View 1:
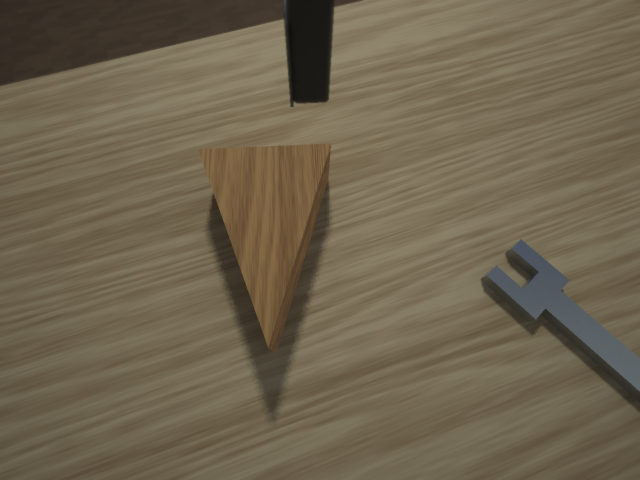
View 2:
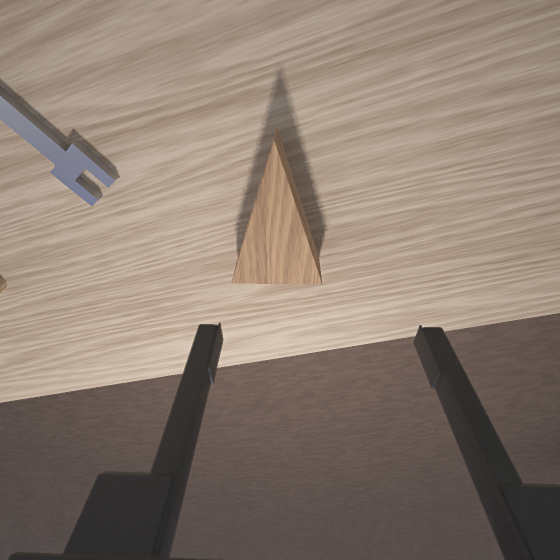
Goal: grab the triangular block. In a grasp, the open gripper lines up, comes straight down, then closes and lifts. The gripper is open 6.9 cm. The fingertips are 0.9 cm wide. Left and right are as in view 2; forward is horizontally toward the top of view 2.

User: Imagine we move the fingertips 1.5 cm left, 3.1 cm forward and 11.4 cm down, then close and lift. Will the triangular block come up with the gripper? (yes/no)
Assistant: yes

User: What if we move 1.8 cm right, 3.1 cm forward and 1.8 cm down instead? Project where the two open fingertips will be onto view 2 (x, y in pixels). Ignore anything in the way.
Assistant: (272, 232) and (476, 232)

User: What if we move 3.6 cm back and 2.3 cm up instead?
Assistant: (221, 444) and (410, 448)

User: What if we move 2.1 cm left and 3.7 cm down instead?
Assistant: (190, 270) and (342, 271)

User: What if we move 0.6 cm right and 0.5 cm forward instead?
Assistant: (236, 321) and (436, 324)
